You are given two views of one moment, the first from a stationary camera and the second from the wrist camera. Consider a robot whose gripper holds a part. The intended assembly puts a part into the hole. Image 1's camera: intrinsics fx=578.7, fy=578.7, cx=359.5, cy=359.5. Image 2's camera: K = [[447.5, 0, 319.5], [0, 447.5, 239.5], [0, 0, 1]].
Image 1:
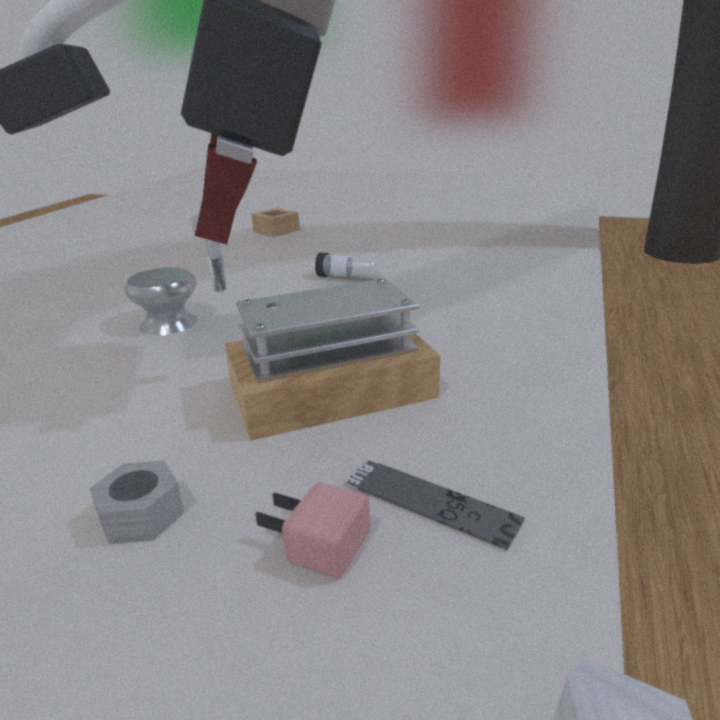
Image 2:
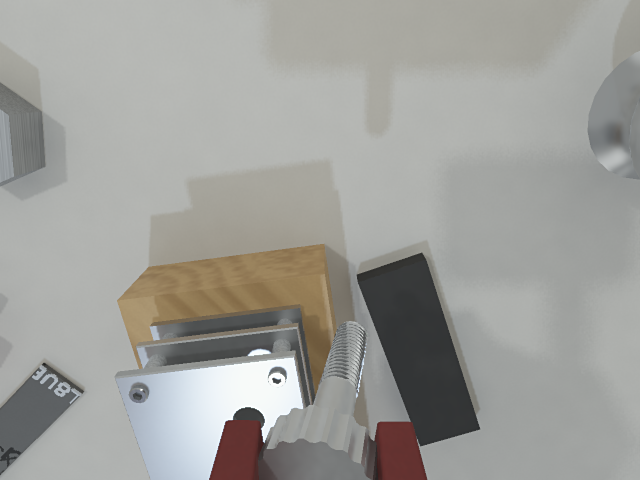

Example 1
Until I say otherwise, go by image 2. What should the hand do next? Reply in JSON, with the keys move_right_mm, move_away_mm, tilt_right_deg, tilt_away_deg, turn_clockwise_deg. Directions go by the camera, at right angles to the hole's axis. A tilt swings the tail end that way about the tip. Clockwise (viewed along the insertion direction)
{"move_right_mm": -24.5, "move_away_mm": 30.7, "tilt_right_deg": 11, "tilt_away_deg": -2, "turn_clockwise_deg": 0}
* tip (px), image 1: (220, 289)
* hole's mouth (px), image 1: (273, 305)
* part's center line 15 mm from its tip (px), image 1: (216, 266)
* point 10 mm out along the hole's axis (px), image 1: (271, 288)
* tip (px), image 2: (351, 334)
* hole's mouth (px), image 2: (248, 420)
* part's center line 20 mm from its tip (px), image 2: (338, 387)
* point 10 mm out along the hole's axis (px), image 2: (242, 448)
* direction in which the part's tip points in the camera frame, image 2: [0.20, -0.34, 0.92]
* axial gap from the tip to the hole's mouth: 3.1 mm
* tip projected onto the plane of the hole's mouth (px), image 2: (351, 327)
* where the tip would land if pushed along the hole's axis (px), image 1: (220, 294)
